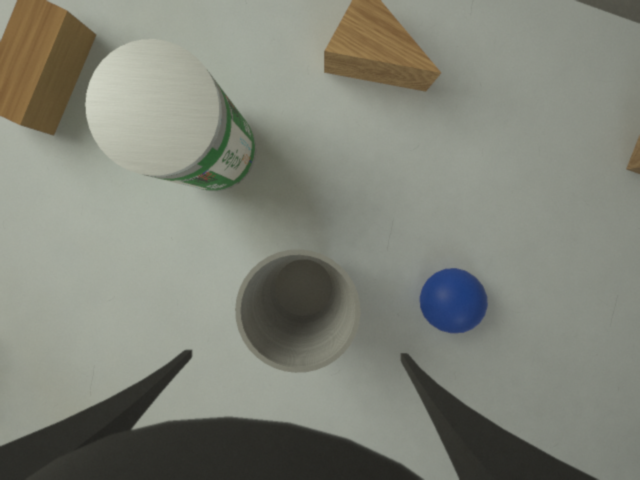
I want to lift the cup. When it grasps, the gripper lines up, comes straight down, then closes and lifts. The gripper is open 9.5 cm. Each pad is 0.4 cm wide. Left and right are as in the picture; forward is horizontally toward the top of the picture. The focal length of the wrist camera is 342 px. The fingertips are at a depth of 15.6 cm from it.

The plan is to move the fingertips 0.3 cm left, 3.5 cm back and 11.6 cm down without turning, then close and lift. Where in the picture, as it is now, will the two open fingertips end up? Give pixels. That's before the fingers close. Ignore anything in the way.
(244, 339) and (362, 341)

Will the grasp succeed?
No
